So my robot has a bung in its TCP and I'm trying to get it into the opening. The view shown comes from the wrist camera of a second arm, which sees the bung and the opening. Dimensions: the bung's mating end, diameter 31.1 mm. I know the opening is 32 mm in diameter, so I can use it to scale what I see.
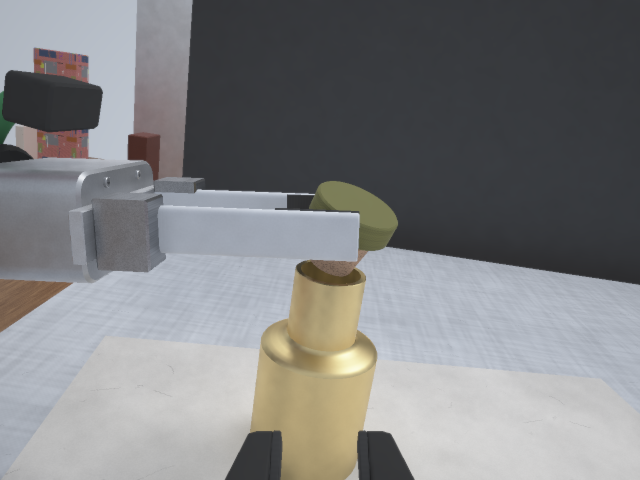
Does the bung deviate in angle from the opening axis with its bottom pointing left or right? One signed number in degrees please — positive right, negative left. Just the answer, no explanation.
-15.8
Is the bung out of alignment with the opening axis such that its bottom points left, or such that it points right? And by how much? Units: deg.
left, 15.8°
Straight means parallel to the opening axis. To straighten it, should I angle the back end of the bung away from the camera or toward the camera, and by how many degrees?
Away from the camera, 11.8 degrees
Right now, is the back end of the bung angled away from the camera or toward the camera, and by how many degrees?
Toward the camera, 11.8 degrees
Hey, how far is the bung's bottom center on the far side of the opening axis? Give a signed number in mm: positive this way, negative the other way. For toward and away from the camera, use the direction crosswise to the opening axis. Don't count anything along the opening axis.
1.9
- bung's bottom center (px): (329, 260)
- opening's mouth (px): (331, 271)
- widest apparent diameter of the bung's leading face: 47 px
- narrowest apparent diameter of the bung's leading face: 23 px
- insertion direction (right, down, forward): [-0.14, 0.95, 0.29]
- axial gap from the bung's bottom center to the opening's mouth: 5.2 mm
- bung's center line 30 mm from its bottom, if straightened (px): (338, 205)
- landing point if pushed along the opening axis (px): (328, 270)
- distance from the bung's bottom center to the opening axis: 2.4 mm
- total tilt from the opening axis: 19.6°
